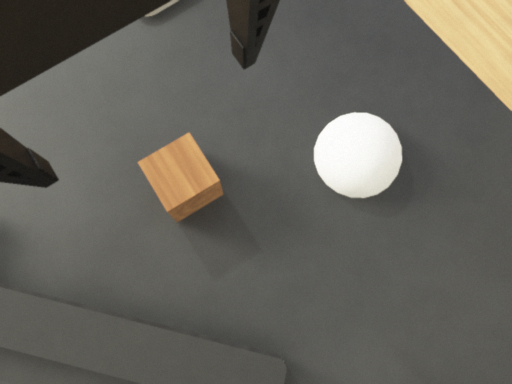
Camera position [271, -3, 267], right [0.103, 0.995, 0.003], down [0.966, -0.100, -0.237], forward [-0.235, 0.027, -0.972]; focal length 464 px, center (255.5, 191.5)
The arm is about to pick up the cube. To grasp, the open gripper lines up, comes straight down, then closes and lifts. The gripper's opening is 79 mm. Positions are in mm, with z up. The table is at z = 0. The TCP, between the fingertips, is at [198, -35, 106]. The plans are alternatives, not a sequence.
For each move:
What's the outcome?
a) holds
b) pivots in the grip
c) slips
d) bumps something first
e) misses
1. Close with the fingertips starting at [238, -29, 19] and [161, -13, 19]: c
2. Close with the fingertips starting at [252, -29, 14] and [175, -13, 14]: c
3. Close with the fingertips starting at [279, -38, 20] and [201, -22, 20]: d
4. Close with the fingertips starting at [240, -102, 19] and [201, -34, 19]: d
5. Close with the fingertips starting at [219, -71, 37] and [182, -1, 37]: e
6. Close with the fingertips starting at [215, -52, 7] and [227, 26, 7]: c
